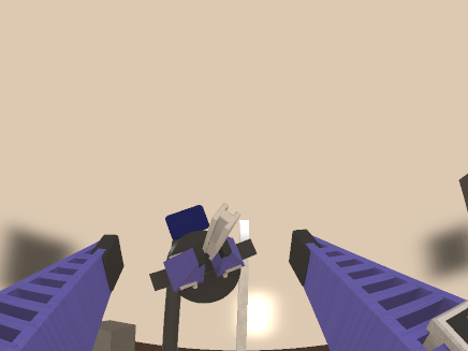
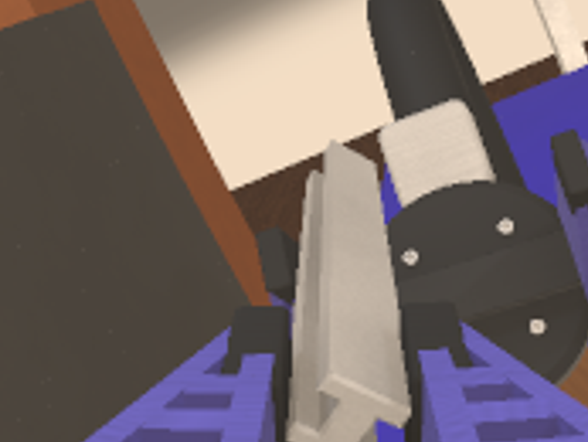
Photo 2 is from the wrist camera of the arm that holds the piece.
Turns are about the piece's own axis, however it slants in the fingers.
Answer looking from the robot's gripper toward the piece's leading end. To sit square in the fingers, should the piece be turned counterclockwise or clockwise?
Counterclockwise
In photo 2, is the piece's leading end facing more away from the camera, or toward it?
Away
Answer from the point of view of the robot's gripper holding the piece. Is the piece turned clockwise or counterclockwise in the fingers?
Clockwise
